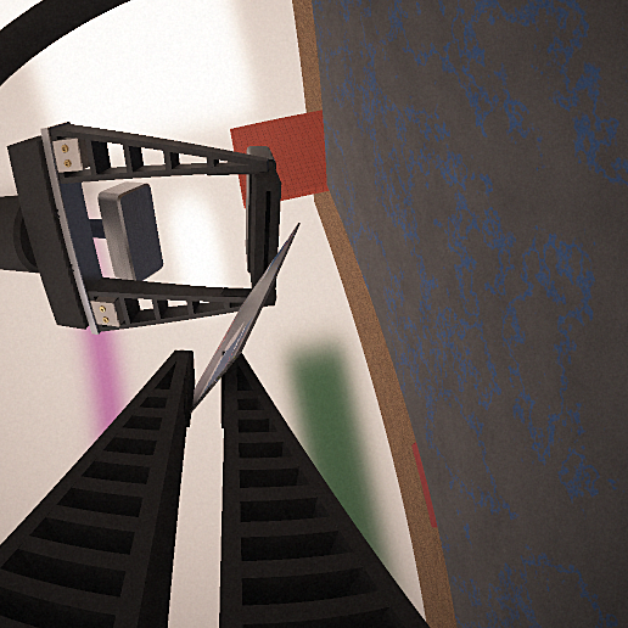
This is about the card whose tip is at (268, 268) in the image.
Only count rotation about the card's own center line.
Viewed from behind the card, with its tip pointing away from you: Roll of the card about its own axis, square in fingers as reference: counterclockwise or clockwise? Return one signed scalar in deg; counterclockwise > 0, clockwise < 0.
-28
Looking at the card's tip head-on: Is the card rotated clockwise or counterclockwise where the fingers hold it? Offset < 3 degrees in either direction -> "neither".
counterclockwise
